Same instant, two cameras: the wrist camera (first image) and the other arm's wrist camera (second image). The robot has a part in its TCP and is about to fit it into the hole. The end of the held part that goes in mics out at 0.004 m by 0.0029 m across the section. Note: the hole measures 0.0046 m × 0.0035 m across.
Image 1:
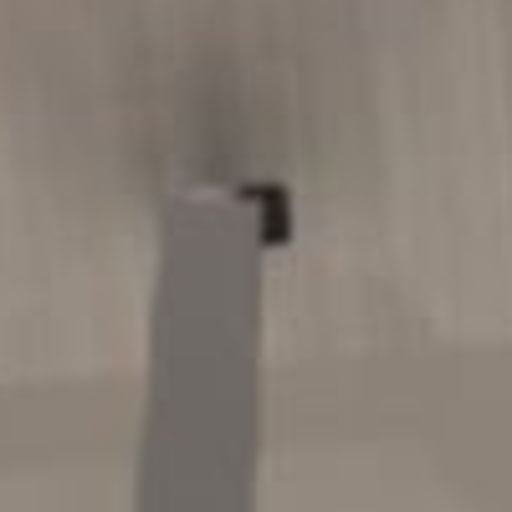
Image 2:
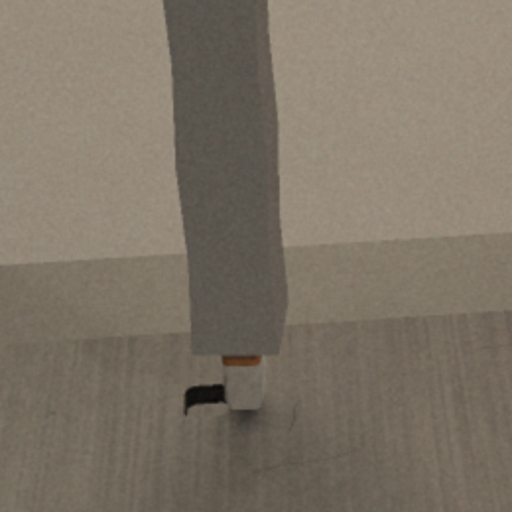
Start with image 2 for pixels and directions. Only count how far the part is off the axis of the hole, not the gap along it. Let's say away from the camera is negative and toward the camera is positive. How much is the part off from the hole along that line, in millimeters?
+1.2 mm
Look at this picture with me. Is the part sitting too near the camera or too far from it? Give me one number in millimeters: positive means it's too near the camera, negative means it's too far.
+1.2 mm
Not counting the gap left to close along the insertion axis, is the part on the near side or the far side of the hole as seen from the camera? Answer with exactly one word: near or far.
near
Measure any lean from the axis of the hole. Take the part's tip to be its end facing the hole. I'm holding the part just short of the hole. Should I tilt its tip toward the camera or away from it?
Away from the camera.
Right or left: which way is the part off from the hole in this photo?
It's off to the right.
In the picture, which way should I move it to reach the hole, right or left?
left
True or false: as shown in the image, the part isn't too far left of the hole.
True
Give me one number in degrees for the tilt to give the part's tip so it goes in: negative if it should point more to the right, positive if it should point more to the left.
-1.5°
